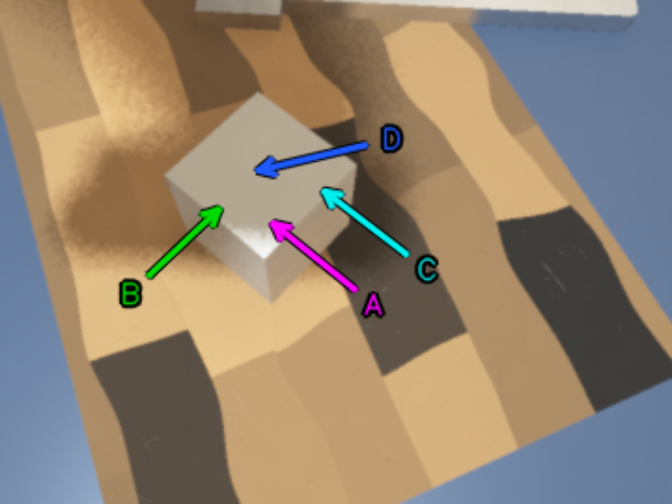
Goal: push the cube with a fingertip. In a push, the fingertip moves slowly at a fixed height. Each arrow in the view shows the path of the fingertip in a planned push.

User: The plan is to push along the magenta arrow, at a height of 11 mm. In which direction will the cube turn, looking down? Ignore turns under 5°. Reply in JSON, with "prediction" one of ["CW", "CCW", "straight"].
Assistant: {"prediction": "straight"}

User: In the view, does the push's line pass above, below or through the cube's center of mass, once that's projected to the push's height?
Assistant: Through it

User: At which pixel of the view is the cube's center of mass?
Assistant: (265, 201)

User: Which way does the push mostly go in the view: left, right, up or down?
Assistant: left

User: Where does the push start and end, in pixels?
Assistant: From (354, 289) to (273, 223)
